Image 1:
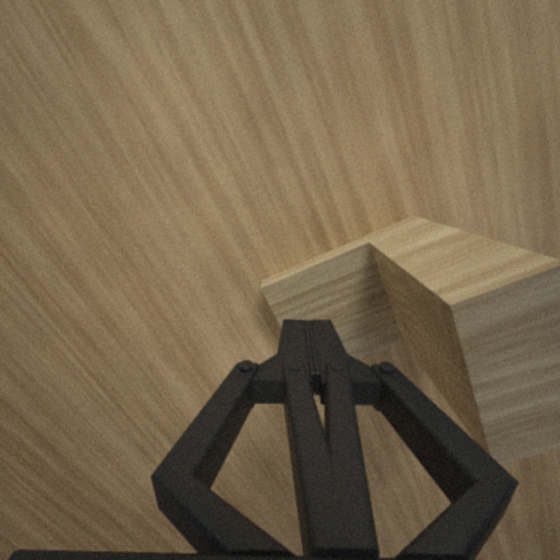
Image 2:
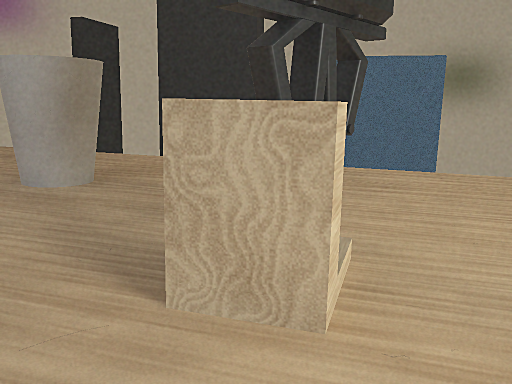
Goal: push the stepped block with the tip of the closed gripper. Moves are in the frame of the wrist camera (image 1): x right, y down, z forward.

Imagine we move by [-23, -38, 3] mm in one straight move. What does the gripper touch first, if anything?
Nothing

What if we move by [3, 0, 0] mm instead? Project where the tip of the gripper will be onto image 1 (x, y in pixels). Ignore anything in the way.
[313, 328]

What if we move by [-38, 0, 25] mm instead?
[229, 320]

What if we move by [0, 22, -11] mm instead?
[309, 388]
